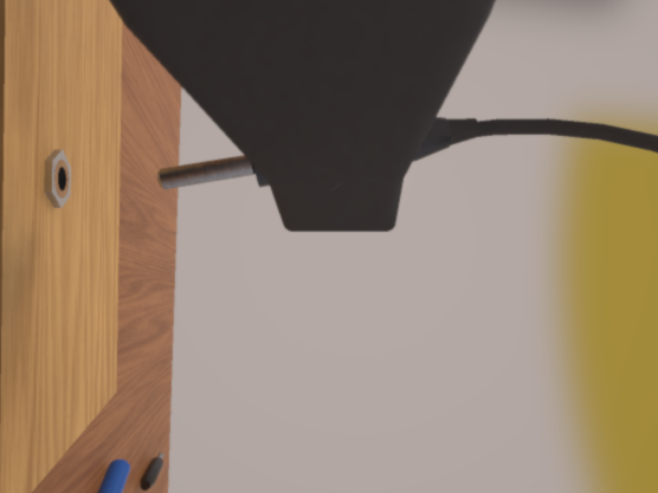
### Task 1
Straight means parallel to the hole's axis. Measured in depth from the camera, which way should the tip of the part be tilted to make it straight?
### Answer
Toward the camera

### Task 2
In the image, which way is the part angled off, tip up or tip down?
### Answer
Tip down

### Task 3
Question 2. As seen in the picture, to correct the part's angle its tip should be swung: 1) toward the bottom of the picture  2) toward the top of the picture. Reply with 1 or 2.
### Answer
2

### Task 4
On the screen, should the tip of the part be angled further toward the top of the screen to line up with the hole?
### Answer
Yes
